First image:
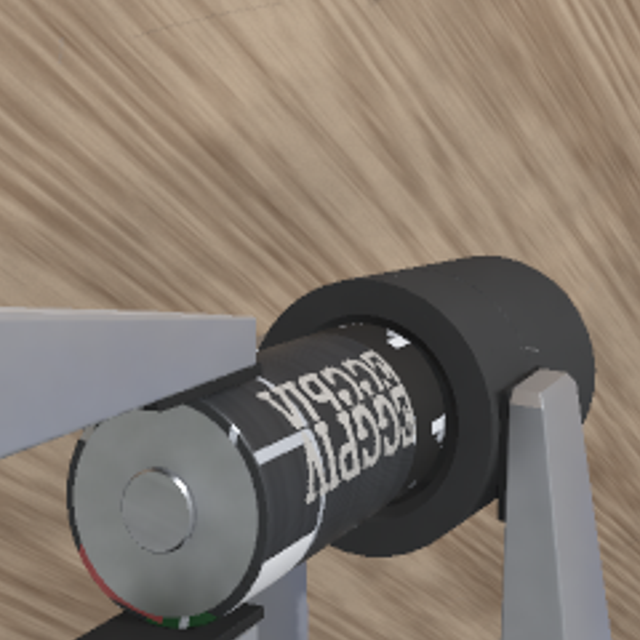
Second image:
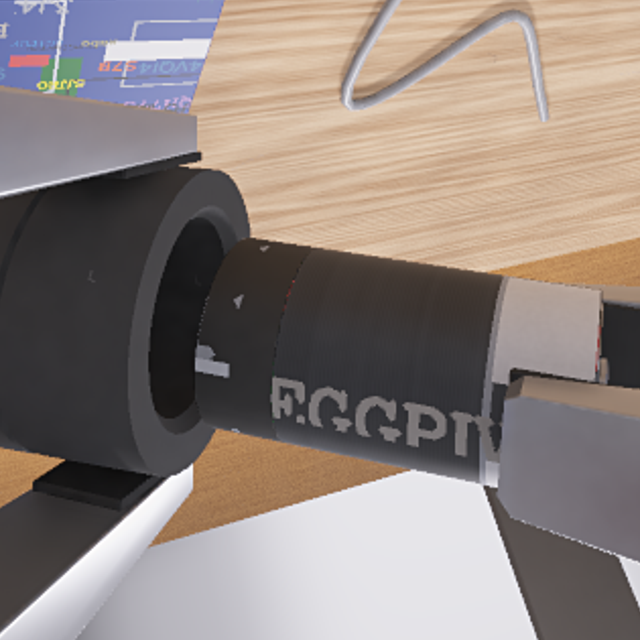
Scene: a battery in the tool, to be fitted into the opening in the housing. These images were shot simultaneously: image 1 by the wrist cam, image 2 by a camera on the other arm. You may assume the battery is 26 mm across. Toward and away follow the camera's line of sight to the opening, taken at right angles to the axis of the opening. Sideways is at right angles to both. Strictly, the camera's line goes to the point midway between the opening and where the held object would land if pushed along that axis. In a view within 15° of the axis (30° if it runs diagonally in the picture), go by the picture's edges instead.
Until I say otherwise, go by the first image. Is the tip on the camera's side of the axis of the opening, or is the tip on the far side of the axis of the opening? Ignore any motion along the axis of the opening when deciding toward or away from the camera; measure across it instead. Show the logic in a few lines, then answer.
The first image: tip at (363, 411), opening at (364, 417)
The second image: tip at (232, 329), opening at (199, 316)
Let g be the gap along the axis, d the offset away from the first image's camera, and s the offset downward in the first image
s ≈ -0.8 mm
In the first image it looks -0.2 mm out along the axis: 0.5 g + 0.87 d = -0.2
In the second image it looks 4.8 mm out along the axis: 0.92 g - 0.28 d - 0.26 s = 4.8
Solving: g = 4.2 mm, d = -2.6 mm
=> Camera's side
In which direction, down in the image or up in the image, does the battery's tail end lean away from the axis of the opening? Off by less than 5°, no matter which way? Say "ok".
ok
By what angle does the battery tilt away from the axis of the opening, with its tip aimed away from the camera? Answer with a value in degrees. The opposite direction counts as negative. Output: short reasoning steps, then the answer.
If it were straight, the battery would be seen about 30° from end-on
It's seen about 28° from end-on
Its tail end leans 30 - 28 = 2° towards the camera, so its tip points away from the camera
=> 2
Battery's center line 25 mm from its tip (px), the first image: (278, 452)
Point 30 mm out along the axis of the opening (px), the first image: (254, 463)
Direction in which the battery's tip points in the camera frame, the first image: [0.36, 0.00, 0.93]
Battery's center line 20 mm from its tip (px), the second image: (368, 354)
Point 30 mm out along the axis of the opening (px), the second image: (408, 343)
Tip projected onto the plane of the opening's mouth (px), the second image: (204, 326)
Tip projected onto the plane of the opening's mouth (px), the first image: (376, 406)
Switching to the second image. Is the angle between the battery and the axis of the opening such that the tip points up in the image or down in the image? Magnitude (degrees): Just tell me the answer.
2° up
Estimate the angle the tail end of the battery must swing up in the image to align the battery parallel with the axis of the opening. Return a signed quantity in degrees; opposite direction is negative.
2
